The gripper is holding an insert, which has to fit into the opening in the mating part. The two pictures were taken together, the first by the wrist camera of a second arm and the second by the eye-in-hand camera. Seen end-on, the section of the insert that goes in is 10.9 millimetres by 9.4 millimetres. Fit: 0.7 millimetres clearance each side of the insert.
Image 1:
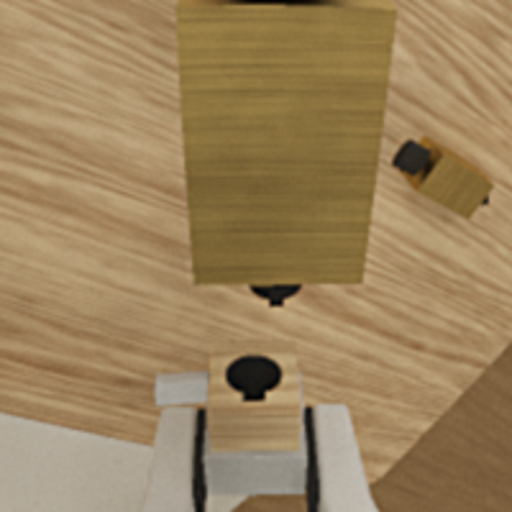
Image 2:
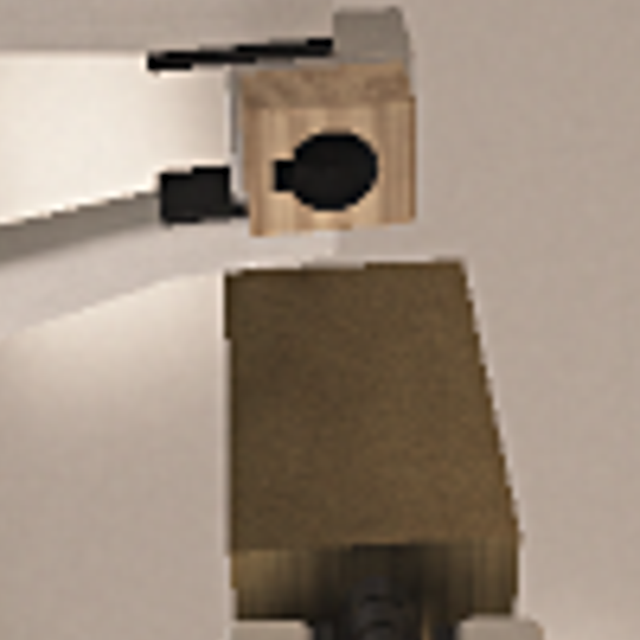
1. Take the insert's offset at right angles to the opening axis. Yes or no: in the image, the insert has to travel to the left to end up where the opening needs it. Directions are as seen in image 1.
Yes
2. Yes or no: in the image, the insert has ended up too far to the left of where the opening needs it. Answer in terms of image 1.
No
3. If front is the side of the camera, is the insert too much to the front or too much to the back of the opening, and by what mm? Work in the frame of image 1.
Too much to the front, 1.8 mm.
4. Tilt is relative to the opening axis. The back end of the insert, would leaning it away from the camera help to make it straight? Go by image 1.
Yes
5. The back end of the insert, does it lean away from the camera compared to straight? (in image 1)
No
